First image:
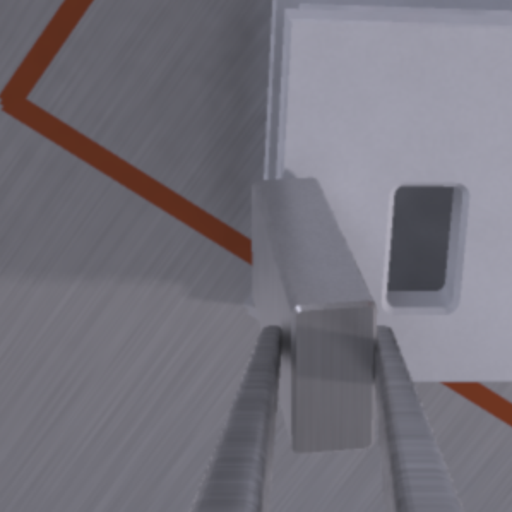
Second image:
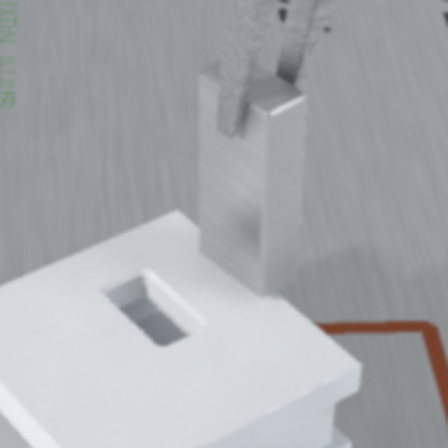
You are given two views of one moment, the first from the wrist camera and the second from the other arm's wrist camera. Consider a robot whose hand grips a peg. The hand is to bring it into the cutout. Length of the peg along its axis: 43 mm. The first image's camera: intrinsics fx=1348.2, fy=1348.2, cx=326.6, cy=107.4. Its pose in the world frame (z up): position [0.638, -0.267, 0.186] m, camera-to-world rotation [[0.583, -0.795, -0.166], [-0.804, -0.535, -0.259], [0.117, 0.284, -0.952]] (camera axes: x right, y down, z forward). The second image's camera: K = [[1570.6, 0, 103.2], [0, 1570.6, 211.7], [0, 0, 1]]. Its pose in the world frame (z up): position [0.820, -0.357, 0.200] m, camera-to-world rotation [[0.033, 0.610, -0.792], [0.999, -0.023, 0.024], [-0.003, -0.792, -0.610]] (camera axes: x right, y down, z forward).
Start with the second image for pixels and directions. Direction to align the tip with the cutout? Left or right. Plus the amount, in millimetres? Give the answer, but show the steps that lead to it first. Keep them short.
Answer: Tip at [247, 265], cutout at [153, 306]
Gap along the axis ≈ 1.7 mm
Pushed straight in, it lands at [246, 271]
Its miss has a component of 92.1 px right
Scale that way ≈ 5.25 px/mm
Offset = 92.1 / 5.25 = 17.5 mm
So: Left, 17.5 mm
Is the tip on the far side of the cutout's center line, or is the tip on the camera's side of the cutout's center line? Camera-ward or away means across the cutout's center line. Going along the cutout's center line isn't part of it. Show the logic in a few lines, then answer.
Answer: The second image: tip at [247, 265], cutout at [153, 306]
The first image: tip at [285, 239], cutout at [425, 249]
Let g be the gap along the axis, d the offset away from the second image's camera, and s the offset to the right in the second image
s ≈ 17.5 mm
In the second image it looks 8.4 mm out along the axis: 0.75 g + 0.66 d - 0.03 s = 8.4
In the first image it looks -17.4 mm across the axis (right is positive): -0.92 d - 0.38 s = -17.4
Solving: g = 1.6 mm, d = 11.7 mm
So: Far side
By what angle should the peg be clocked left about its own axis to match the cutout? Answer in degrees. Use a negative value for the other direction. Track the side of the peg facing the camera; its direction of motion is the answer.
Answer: 3
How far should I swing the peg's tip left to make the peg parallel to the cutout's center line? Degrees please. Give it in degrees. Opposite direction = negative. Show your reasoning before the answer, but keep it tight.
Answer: Tip at [247, 265]
30 mm back along its center line: [250, 139]
If it were straight, that would be at [255, 137]
The difference has a component of 5.3 px left
At about 5.55 px/mm, that's 5.3 / 5.55 = 1.0 mm
Its tail end leans asin(1.0 / 30) = 2° that way, so its tip points right
So: 2
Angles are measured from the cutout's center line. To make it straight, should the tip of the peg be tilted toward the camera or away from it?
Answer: The tip should be tilted 2° toward the camera.
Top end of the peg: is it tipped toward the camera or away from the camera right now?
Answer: toward
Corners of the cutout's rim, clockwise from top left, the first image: [396, 187], [464, 188], [453, 310], [386, 309]
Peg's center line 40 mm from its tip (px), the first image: [330, 369]
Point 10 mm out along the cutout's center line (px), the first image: [438, 277]
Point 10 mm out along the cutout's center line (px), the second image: [153, 265]
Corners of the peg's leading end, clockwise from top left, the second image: [199, 251], [233, 232], [295, 278], [261, 298]
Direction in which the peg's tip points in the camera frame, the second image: [0.04, 0.78, 0.63]
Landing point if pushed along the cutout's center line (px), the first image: [284, 235]
